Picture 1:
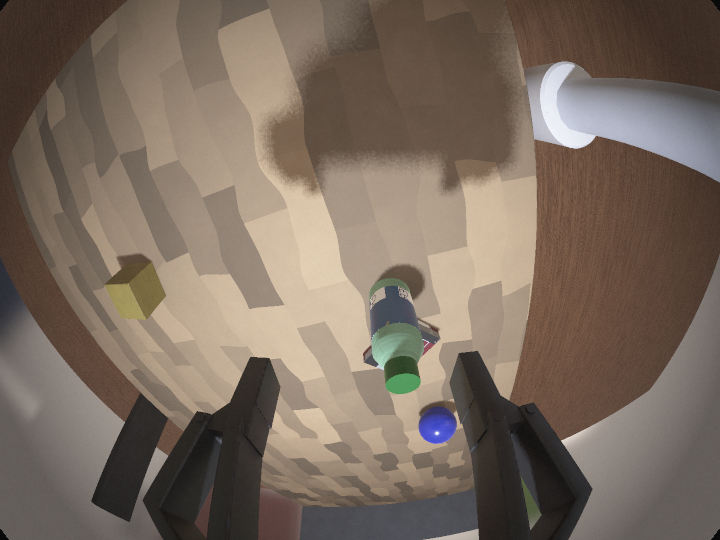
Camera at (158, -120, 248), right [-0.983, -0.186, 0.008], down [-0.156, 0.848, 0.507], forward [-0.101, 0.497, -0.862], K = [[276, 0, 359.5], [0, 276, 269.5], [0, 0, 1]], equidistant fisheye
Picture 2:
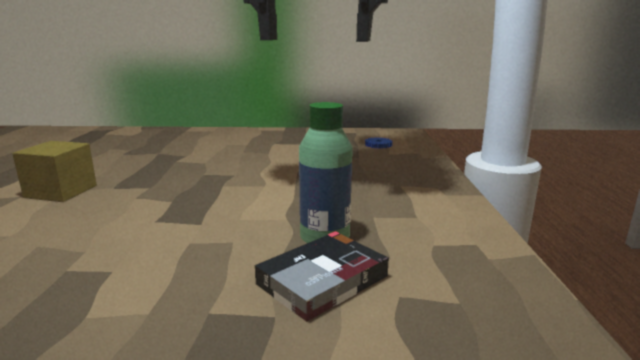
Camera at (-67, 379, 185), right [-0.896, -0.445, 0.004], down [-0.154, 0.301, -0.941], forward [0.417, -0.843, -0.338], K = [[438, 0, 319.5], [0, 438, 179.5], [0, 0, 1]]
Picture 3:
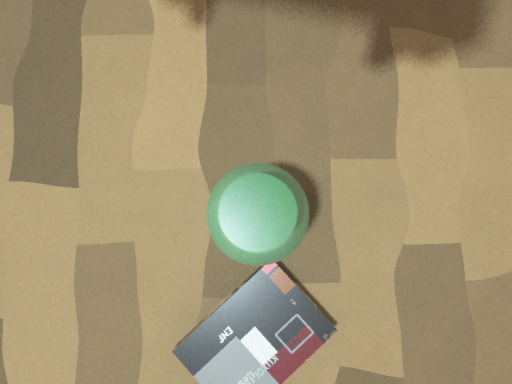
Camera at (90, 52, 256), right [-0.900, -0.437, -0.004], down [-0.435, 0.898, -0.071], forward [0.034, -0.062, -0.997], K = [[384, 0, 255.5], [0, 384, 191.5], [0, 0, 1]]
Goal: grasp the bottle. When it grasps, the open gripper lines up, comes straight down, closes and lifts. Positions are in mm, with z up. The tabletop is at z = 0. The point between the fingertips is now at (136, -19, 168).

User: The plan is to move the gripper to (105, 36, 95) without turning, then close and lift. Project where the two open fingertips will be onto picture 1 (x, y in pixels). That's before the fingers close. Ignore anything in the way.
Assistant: (334, 349) and (438, 345)

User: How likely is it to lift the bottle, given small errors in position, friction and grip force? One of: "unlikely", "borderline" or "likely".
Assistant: borderline
